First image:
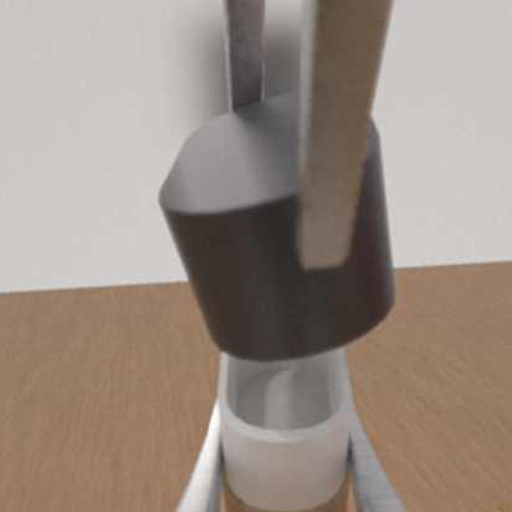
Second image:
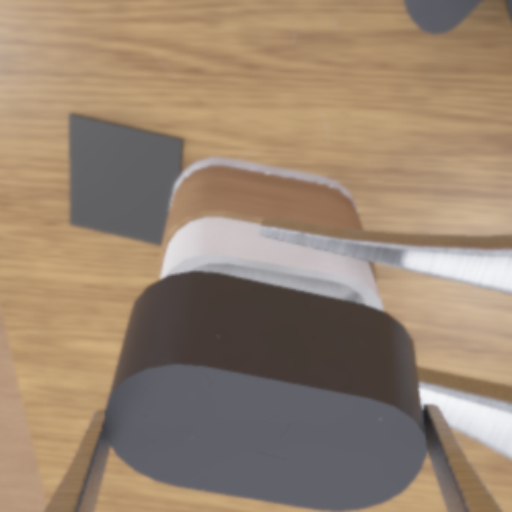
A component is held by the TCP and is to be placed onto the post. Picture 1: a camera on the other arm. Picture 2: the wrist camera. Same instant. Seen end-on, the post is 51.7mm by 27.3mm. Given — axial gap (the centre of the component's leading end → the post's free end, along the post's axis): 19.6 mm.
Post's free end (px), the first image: x=282, y=358
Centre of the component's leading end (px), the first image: x=299, y=273
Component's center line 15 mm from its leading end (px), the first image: x=281, y=196
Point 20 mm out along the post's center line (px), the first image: x=281, y=274
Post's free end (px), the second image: x=271, y=321
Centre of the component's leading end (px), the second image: x=272, y=352
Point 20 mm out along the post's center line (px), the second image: x=274, y=369
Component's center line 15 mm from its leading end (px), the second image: x=269, y=407
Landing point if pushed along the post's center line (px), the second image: x=270, y=307
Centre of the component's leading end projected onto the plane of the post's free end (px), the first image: x=298, y=355
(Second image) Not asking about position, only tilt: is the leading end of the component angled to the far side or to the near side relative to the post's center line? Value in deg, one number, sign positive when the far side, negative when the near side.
-12
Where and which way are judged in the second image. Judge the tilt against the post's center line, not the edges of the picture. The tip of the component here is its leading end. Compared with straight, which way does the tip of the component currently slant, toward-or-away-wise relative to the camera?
Toward the camera
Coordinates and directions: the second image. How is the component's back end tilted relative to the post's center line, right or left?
Left
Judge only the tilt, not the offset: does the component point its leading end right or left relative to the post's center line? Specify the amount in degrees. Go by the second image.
5 degrees right
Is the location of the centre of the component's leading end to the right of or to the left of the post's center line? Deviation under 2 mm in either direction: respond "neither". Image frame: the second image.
neither
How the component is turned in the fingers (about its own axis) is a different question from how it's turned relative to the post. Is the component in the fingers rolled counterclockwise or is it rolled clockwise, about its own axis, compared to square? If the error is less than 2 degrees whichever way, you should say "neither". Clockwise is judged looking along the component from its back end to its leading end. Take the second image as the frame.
Clockwise
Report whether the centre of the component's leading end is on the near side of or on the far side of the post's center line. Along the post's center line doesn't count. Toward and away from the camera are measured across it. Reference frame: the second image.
Near side
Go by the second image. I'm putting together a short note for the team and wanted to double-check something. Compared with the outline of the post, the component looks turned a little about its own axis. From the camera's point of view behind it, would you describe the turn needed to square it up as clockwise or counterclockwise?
Counterclockwise
